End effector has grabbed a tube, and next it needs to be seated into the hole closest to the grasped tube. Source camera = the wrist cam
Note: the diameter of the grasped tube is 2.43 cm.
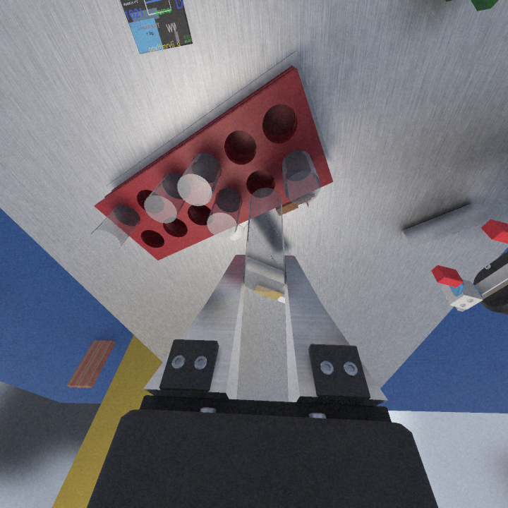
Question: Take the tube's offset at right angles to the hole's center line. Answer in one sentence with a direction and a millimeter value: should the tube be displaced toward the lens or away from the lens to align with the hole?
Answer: It should be displaced 1 mm away from the lens.
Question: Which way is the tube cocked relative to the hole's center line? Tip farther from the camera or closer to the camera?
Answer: Closer
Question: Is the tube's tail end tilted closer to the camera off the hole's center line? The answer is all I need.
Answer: No
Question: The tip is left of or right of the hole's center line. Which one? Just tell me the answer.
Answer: Right
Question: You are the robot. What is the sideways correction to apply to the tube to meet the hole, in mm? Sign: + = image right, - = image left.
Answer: -5 mm
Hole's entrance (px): (260, 184)
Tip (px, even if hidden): (265, 200)
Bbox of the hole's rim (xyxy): [246, 170, 275, 197]
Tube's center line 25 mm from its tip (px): (265, 223)
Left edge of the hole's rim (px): (246, 184)
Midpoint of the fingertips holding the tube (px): (264, 258)
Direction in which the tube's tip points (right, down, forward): [0.04, -0.80, 0.60]
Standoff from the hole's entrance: 30 mm
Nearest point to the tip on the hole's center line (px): (259, 201)
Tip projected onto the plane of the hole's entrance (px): (266, 183)
